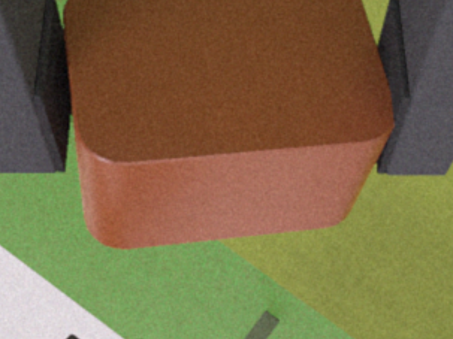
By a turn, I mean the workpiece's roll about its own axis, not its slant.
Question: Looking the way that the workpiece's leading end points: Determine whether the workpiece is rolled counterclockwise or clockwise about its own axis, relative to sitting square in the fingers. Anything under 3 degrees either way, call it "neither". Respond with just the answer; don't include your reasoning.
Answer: Counterclockwise
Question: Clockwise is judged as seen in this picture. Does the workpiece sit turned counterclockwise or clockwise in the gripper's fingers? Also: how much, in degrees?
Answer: Counterclockwise, 10 degrees
